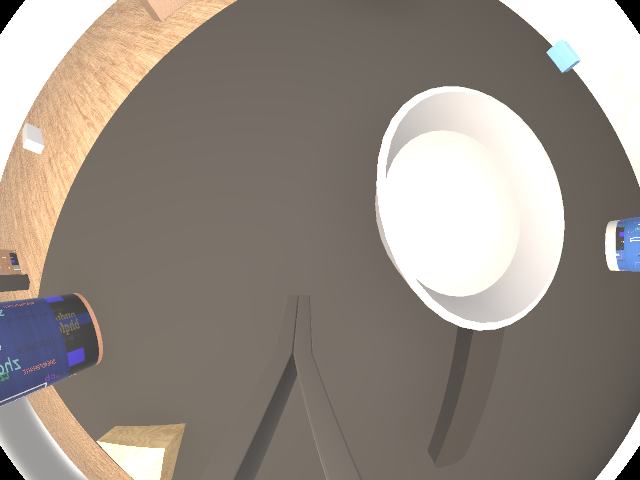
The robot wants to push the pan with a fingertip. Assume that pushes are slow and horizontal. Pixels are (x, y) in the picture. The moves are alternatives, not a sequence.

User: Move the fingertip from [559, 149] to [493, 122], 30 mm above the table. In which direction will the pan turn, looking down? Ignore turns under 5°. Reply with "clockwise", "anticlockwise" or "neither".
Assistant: anticlockwise

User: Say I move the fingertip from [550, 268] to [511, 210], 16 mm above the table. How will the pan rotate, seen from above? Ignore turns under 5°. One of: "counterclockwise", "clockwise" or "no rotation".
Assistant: counterclockwise

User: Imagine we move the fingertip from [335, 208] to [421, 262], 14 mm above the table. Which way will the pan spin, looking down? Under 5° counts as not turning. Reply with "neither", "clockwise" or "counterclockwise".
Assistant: counterclockwise
